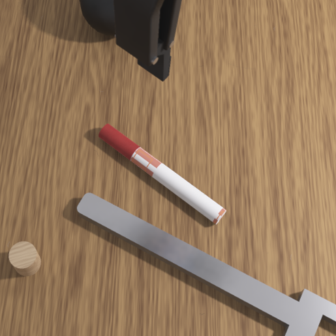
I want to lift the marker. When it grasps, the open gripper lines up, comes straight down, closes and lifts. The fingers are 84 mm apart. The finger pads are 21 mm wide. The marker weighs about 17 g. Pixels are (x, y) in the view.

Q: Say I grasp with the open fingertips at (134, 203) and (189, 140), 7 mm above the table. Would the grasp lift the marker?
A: Yes.
